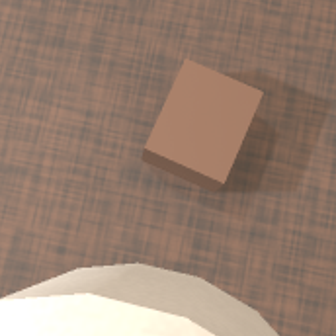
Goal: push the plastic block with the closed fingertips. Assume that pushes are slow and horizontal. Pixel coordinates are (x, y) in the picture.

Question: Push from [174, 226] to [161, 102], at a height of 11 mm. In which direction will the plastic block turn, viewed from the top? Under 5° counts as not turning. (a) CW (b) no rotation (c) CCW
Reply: a
